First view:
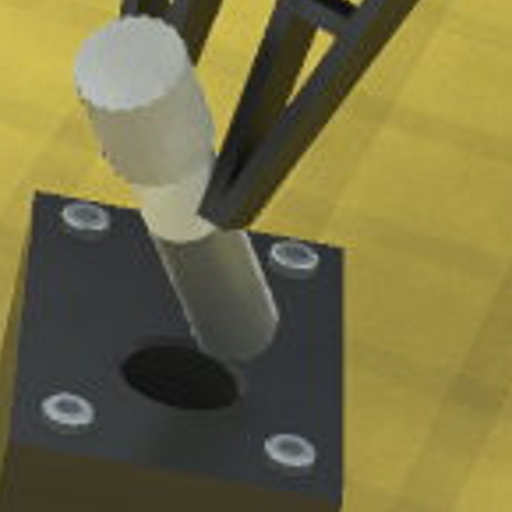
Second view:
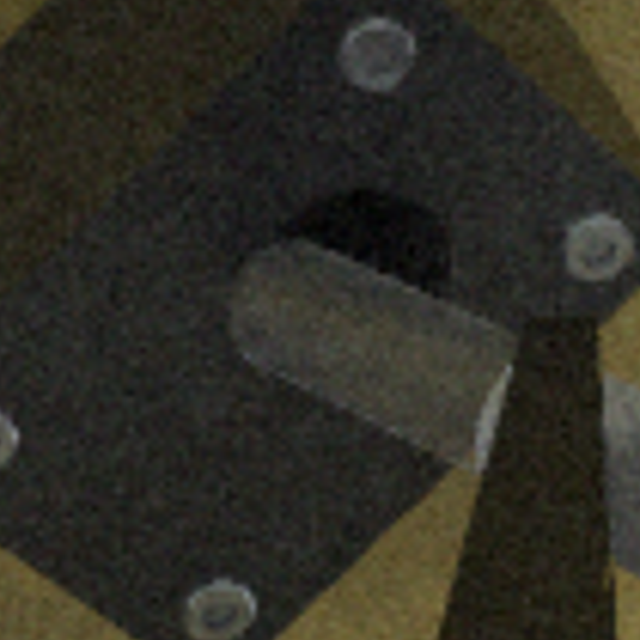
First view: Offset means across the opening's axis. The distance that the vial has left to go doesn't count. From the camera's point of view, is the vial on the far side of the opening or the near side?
The far side
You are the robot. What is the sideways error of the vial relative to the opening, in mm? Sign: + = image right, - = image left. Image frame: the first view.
+4.4 mm
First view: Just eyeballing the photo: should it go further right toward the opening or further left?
It should go further left.
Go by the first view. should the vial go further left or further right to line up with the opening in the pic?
further left
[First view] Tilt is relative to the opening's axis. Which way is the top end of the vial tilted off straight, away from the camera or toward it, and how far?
Toward the camera, 29 degrees
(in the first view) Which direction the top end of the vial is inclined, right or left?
It is inclined to the left.
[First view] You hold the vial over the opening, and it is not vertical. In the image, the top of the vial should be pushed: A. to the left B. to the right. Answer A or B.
B
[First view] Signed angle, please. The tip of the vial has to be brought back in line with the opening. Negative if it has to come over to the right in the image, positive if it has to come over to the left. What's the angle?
20°
